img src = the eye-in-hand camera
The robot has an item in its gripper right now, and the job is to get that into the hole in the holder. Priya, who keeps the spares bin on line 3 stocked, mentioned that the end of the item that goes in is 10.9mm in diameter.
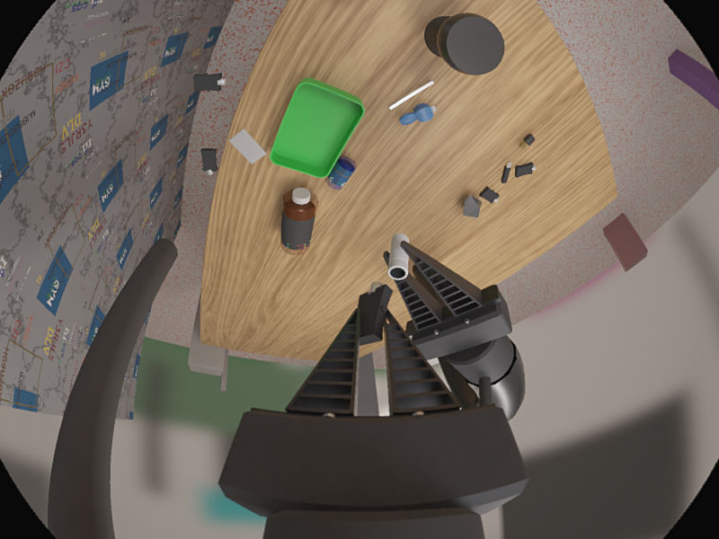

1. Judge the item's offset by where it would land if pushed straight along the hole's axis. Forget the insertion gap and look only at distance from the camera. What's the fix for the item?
Move it toward the camera.
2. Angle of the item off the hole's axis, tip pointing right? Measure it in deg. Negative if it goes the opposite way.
4.8
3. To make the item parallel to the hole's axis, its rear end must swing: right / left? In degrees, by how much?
right, 4.8°
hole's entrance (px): (397, 273)
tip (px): (377, 286)
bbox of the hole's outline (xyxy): [389, 267, 405, 278]
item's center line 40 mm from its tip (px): (365, 330)
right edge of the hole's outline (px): (405, 274)
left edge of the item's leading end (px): (371, 284)
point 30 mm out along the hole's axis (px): (395, 303)
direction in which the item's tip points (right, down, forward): [0.24, -0.70, 0.67]
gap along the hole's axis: 11 mm
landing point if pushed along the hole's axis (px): (379, 276)
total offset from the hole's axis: 15 mm
